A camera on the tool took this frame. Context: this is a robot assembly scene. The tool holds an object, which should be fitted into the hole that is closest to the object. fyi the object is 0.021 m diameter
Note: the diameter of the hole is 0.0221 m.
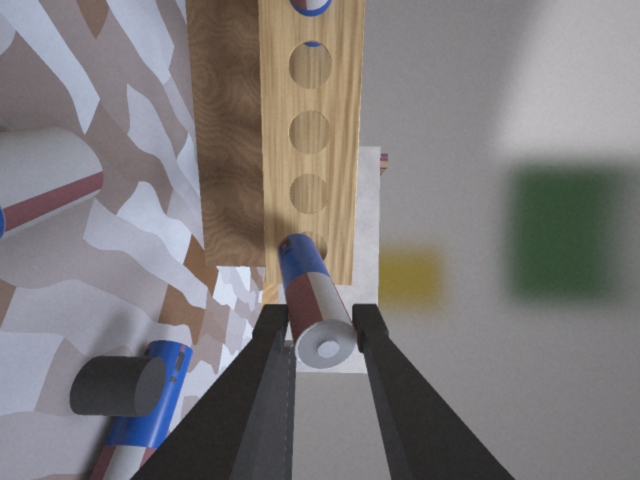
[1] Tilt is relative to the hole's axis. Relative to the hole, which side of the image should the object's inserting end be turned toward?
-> Right

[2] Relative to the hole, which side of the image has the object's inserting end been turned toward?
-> Left

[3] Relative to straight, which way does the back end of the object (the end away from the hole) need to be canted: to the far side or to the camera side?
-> Camera side

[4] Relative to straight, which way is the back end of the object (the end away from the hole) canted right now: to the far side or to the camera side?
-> Far side

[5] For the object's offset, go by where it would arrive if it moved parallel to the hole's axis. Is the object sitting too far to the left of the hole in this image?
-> Yes

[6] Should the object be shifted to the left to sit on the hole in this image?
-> No
